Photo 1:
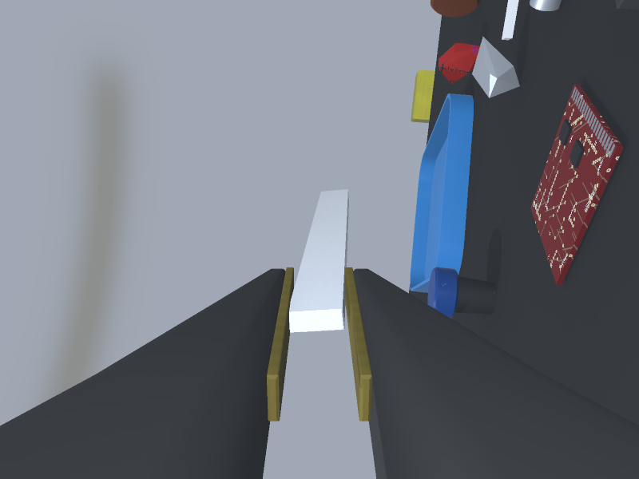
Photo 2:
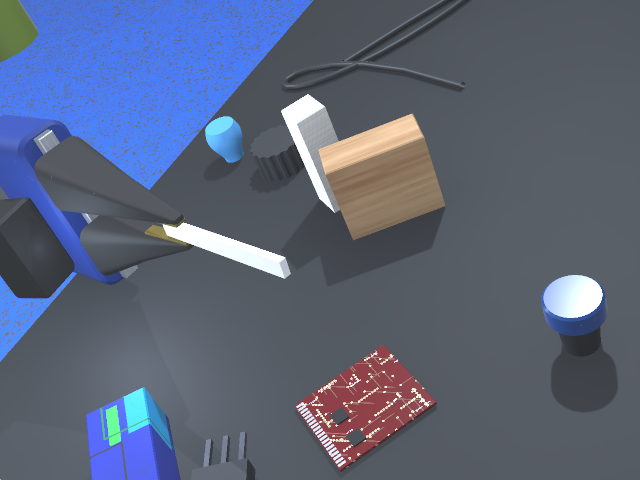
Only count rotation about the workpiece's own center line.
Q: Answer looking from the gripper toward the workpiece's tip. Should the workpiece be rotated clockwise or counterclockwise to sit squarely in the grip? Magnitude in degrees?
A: clockwise, 6°
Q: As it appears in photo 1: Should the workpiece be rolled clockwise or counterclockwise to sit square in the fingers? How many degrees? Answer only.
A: clockwise, 6°
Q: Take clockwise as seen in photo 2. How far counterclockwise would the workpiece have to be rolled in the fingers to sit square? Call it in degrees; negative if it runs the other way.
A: 6
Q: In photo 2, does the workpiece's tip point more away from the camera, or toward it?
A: toward
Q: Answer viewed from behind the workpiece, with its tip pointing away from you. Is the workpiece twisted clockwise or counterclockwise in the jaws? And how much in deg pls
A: counterclockwise, 6°
